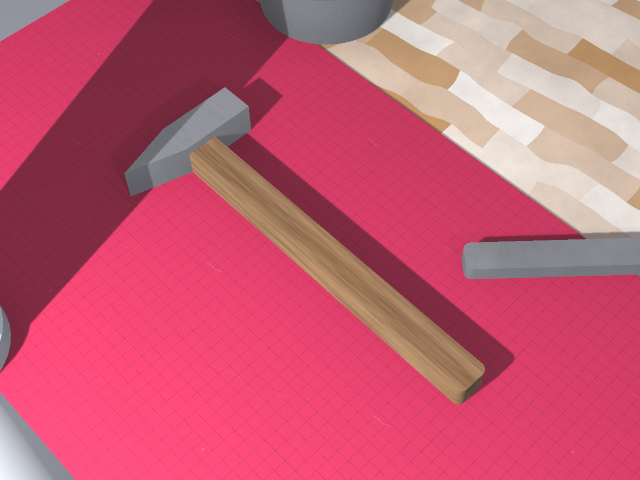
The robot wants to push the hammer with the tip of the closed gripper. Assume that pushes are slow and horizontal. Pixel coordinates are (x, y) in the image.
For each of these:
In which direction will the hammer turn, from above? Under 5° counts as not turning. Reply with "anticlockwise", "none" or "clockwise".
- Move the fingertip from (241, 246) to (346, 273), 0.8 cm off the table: anticlockwise
